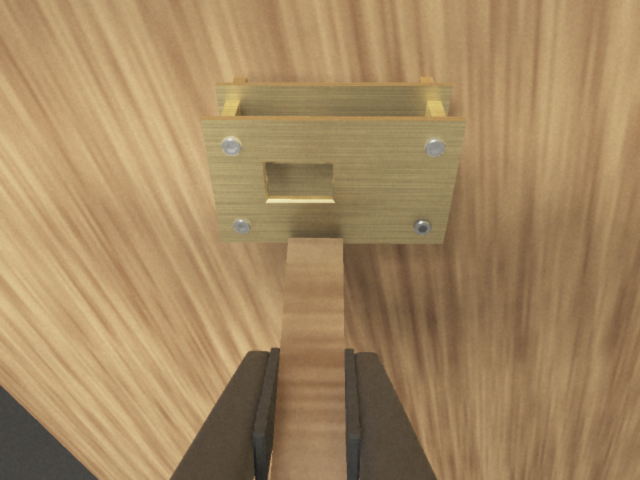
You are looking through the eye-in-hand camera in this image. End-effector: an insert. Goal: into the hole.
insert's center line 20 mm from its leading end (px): (313, 321)
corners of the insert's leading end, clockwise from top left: (291, 237), (339, 237), (339, 254), (293, 254)
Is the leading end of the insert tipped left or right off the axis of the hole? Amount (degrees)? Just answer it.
1 degree left
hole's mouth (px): (299, 182)
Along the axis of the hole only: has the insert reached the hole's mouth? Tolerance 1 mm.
yes
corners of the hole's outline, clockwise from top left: (264, 163), (332, 164), (332, 200), (268, 200)
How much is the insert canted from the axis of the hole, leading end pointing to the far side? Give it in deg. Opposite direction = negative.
-10
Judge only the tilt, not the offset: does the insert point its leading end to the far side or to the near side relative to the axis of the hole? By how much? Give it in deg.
10 degrees to the near side
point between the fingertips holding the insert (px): (312, 369)
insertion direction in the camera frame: [0.02, -0.65, 0.76]
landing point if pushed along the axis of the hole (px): (315, 244)
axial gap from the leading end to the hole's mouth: 0.7 mm
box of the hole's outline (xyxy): [264, 163, 332, 200]
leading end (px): (315, 246)
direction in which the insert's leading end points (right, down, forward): [0.02, -0.76, 0.64]
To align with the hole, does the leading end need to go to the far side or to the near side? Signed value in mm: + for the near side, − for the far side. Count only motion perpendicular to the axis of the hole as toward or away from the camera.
17.0
